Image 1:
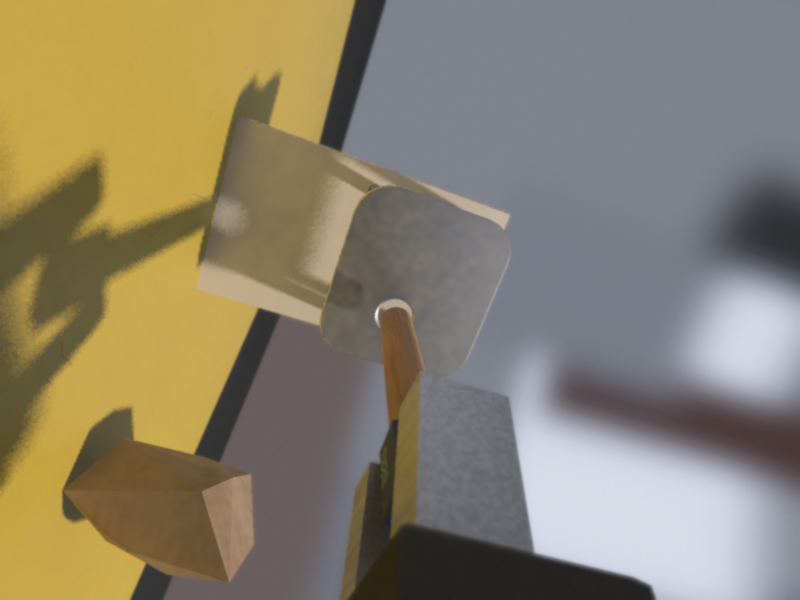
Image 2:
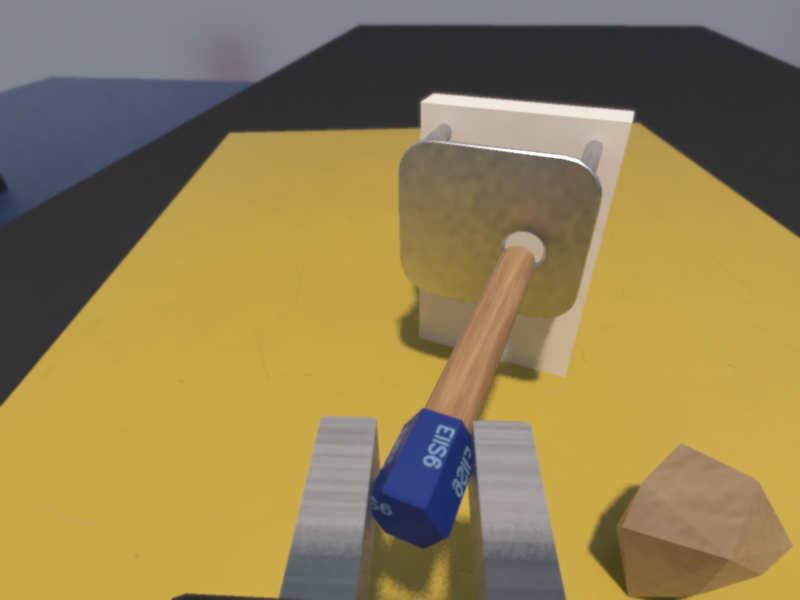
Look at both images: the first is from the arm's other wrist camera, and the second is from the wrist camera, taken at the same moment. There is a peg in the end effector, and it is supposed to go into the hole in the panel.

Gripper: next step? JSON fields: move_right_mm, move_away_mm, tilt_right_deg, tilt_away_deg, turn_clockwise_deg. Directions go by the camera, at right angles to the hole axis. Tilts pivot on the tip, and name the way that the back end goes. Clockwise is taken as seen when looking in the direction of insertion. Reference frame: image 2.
{"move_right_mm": 0.1, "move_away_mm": -0.3, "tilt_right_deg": 0, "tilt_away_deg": 0, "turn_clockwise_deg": 0}
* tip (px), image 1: (395, 322)
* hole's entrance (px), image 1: (395, 316)
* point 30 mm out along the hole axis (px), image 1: (402, 353)
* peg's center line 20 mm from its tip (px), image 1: (400, 347)
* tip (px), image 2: (517, 261)
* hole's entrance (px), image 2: (522, 250)
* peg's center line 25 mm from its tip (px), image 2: (495, 311)
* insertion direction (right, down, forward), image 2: [0.40, -0.55, 0.73]
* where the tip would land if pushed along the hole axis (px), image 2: (522, 251)
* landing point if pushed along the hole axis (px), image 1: (394, 315)
